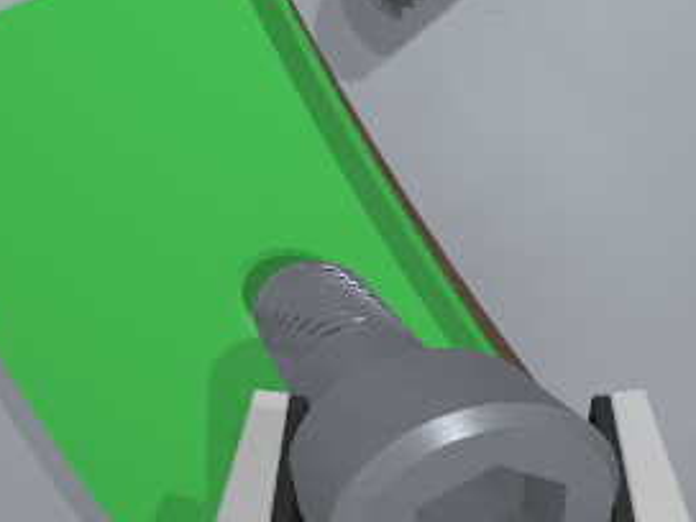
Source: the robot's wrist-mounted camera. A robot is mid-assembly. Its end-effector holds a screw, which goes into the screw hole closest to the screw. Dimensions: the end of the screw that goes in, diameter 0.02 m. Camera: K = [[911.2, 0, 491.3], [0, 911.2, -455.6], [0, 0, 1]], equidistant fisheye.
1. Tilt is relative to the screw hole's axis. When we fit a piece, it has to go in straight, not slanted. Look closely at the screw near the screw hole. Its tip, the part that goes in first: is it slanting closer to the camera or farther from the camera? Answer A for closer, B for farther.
B
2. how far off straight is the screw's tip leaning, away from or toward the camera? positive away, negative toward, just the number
+8.3°
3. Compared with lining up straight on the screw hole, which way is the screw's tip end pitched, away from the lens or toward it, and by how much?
Away from the lens, 8.3°
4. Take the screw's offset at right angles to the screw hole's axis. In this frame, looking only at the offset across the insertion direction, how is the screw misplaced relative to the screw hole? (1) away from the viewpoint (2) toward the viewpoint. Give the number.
2
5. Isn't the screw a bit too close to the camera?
Yes
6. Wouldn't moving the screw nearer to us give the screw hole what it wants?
No
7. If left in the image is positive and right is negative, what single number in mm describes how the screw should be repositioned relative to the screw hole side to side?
+3.8 mm
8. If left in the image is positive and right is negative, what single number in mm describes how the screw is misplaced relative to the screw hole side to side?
-3.8 mm
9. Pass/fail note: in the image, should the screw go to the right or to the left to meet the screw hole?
To the left
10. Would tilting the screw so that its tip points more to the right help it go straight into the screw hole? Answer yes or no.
yes
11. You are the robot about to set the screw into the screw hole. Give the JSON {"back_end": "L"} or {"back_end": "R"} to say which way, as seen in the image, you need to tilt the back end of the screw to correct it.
{"back_end": "L"}
